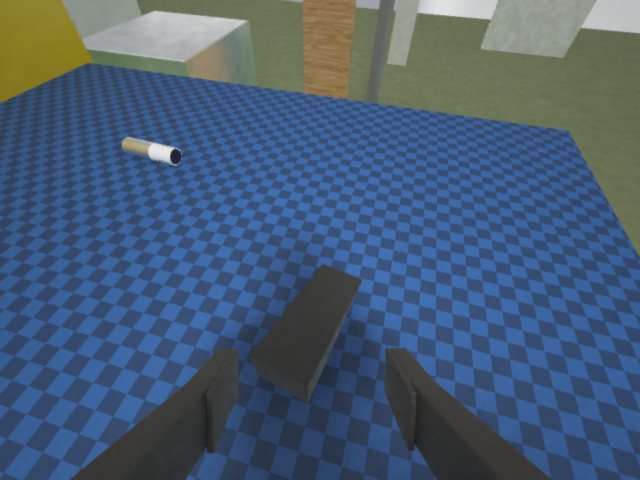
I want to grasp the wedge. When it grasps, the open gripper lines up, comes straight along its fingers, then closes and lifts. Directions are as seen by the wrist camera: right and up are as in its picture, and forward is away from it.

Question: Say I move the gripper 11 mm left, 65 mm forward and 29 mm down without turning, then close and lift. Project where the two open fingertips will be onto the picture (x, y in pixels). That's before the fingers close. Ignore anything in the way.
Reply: (248, 371) and (345, 370)

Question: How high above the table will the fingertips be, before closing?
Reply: 17 mm

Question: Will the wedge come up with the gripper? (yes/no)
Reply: yes

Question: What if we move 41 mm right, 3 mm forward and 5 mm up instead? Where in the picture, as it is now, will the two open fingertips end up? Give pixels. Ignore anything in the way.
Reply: (332, 355) and (473, 355)

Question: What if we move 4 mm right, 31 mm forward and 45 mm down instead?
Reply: (261, 428) and (378, 427)
